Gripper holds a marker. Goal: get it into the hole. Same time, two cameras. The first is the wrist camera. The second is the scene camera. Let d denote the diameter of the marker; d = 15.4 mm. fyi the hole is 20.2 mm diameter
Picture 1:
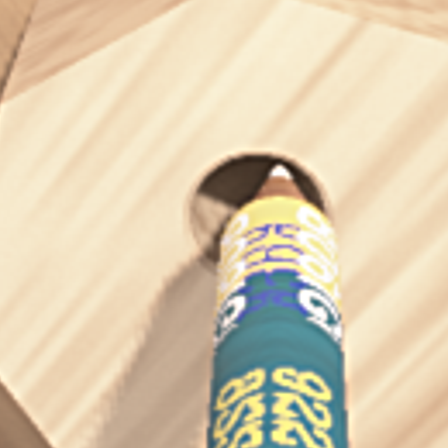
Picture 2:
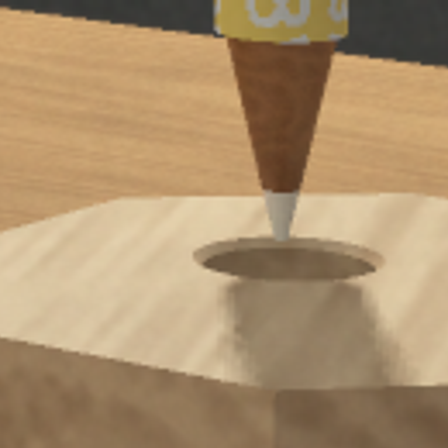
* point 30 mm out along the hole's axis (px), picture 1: [255, 326]
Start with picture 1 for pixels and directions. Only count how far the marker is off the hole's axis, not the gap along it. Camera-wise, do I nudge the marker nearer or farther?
farther
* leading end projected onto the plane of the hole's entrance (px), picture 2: [281, 241]
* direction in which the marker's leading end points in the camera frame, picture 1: [0.00, -0.59, 0.81]
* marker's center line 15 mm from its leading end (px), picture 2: [281, 112]
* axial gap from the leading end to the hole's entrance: 0.2 mm
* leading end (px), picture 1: [279, 171]
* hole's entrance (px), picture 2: [289, 258]
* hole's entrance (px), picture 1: [257, 221]
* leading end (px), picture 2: [281, 240]
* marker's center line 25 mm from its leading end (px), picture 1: [279, 252]
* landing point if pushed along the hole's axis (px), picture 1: [279, 171]
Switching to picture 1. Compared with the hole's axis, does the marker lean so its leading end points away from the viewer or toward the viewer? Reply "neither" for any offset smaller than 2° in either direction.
neither
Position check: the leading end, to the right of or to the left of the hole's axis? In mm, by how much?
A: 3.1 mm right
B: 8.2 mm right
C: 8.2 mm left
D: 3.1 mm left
A
